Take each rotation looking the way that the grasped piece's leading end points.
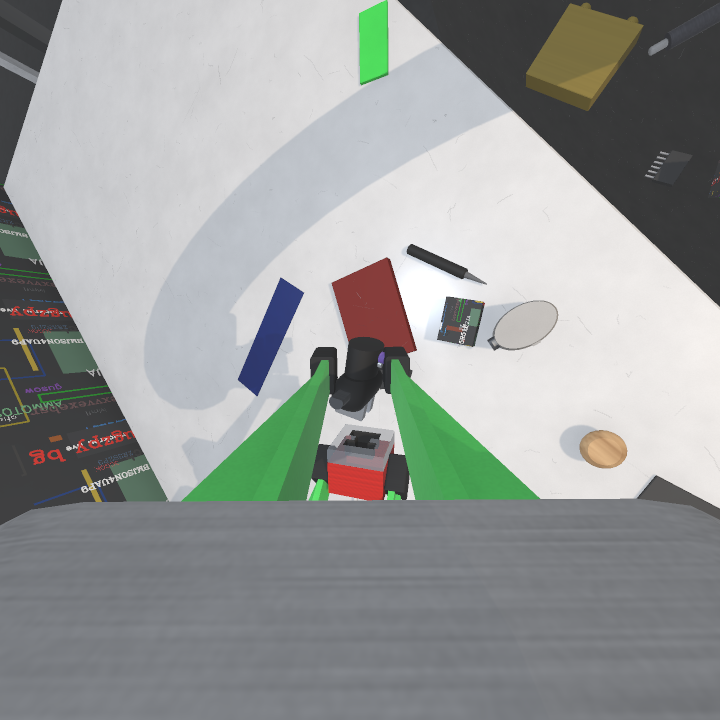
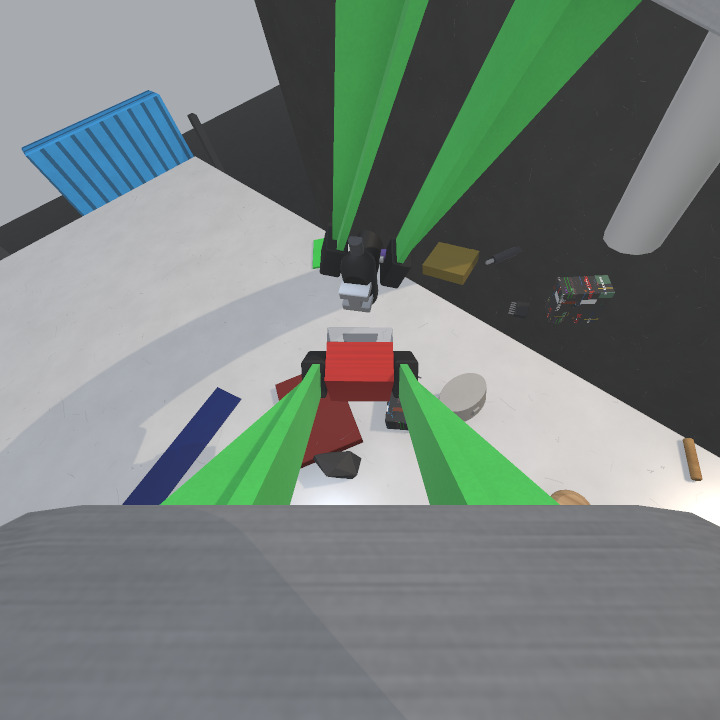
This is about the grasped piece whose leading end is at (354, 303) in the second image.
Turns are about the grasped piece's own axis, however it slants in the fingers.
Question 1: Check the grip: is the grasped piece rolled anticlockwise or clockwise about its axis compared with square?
clockwise
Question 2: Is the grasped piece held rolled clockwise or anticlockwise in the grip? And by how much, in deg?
23° clockwise
